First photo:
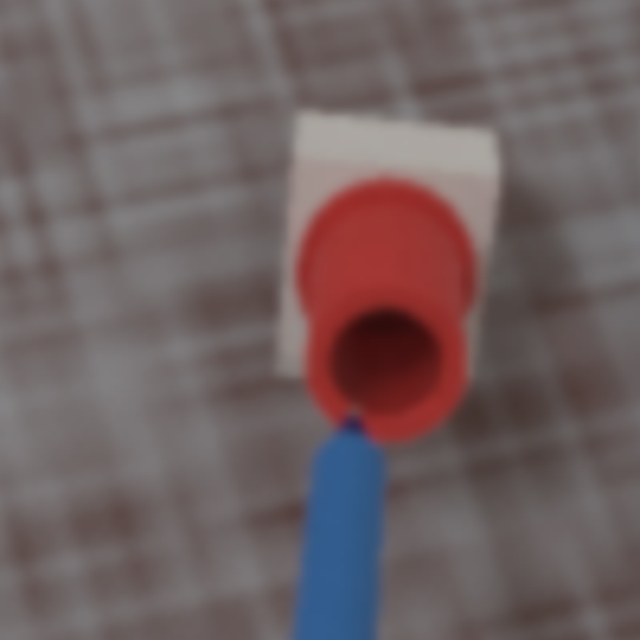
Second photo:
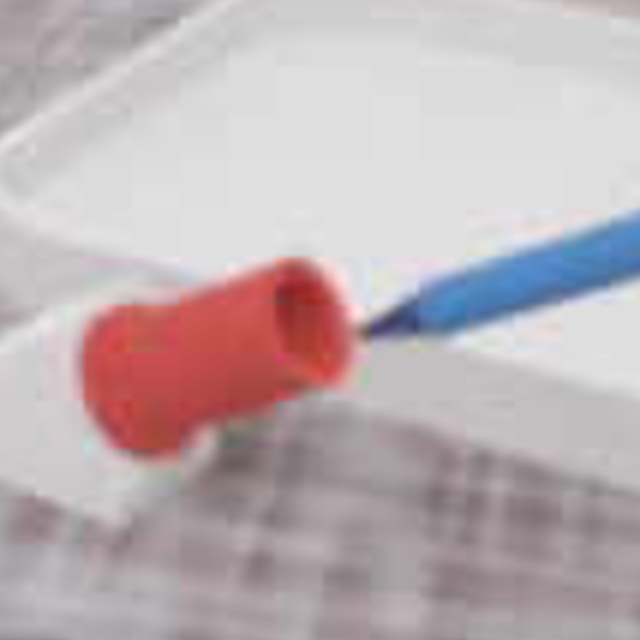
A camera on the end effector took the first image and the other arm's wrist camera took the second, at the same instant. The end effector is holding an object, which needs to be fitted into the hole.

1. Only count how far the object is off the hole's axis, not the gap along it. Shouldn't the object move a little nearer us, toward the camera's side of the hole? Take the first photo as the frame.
Yes
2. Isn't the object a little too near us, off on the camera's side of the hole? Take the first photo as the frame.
No
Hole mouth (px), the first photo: [386, 366]
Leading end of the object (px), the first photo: [354, 410]
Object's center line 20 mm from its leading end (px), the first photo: [347, 494]
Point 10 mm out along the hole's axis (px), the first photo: [386, 402]
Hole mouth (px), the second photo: [308, 321]
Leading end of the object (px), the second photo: [342, 338]
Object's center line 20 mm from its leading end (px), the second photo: [476, 296]
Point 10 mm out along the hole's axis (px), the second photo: [372, 299]
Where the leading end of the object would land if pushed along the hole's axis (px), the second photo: [306, 351]
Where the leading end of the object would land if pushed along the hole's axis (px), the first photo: [354, 388]
